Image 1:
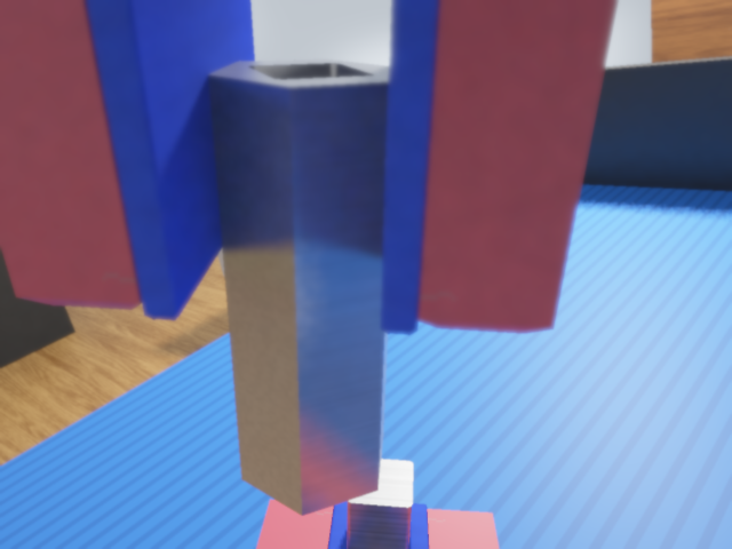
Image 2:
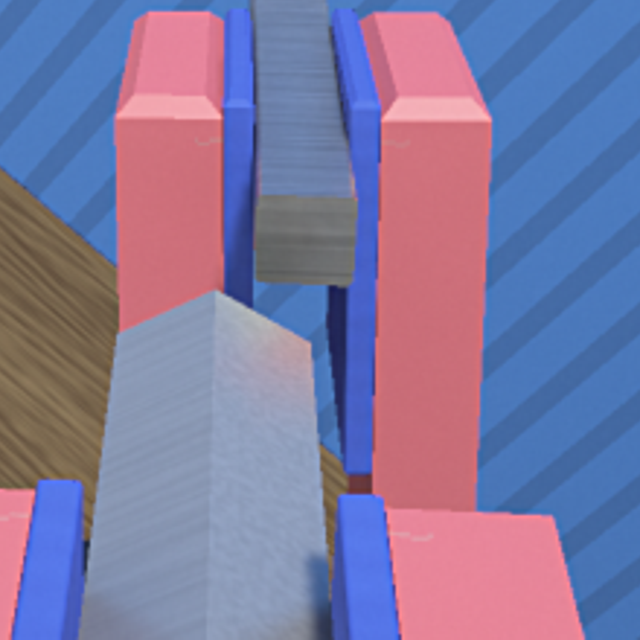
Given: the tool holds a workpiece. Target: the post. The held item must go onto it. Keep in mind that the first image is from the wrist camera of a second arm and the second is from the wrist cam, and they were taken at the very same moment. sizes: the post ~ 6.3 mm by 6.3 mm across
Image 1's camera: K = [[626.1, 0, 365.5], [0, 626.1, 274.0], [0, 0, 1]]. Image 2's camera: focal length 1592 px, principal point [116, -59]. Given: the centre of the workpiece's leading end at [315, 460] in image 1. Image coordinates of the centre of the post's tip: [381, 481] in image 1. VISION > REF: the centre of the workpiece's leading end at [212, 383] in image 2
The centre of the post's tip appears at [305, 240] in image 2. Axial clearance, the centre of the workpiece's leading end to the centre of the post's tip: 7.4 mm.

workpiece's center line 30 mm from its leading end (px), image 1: [310, 119]
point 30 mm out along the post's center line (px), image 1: [393, 199]
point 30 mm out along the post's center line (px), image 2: [332, 564]
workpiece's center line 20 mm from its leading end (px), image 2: [205, 620]
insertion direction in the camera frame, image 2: [0.07, -0.32, 0.95]
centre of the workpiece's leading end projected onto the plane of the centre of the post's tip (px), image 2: [213, 317]
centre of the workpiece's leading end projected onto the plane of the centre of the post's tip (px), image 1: [316, 521]
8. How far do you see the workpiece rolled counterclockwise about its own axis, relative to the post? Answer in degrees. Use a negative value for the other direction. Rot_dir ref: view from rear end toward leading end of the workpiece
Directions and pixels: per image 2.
30
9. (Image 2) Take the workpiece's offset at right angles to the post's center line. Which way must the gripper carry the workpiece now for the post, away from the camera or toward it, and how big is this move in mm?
Toward the camera, 5.5 mm.
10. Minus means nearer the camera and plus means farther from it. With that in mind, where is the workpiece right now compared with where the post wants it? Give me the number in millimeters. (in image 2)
+5.5 mm
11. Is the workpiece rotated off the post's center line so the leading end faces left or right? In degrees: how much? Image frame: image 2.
0°
